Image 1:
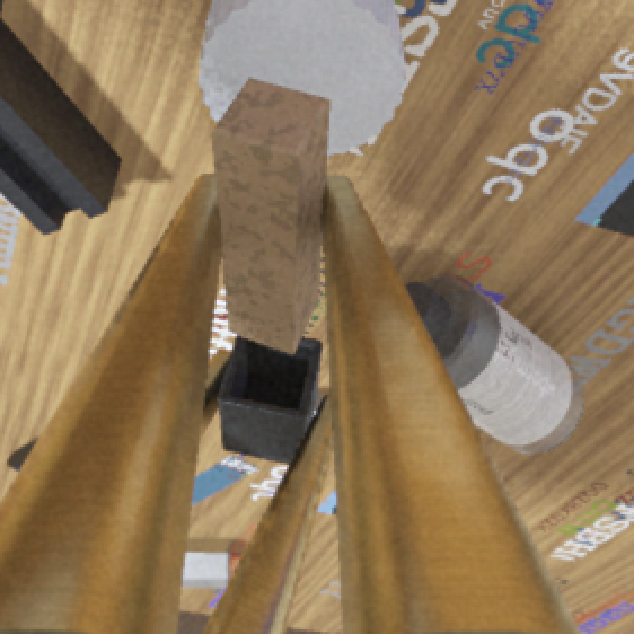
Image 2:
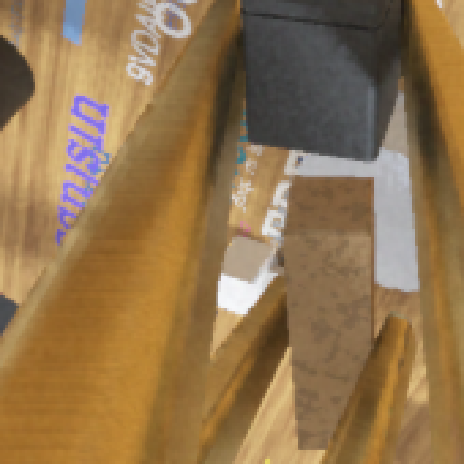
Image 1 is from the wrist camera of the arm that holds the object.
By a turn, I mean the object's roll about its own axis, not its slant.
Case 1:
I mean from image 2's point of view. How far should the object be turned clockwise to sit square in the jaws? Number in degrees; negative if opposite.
21.7

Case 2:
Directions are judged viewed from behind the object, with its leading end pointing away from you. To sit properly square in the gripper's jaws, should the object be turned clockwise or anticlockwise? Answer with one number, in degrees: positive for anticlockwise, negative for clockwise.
21.7

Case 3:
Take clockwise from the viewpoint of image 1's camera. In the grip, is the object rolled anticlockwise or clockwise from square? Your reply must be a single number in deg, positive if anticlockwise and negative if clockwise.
-21.7
